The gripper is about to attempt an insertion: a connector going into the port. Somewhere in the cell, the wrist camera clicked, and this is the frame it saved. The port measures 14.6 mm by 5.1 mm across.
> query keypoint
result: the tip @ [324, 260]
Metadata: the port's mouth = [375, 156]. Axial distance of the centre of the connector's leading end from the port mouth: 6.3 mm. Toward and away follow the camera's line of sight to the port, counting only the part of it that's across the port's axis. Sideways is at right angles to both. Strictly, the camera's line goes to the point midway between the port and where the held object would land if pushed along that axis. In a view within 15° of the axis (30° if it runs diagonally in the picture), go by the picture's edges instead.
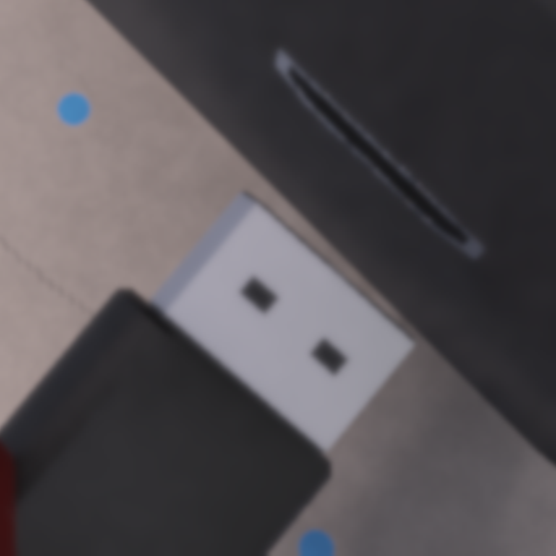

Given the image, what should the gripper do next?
Swing the connector's back end 5.5° toward the top of the picture and 4.8° nearer to the camera, pivoting on its tip. Roll it 30.3° anticlockwise, as seen from its back end. Shift the connector 2 mm toward the top of the picture and 3 mm nearer to the camera. Then slide it straight in.
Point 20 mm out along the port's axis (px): [139, 388]
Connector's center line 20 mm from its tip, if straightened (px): [89, 492]
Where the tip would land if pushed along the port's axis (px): [396, 189]
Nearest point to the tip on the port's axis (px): [301, 229]
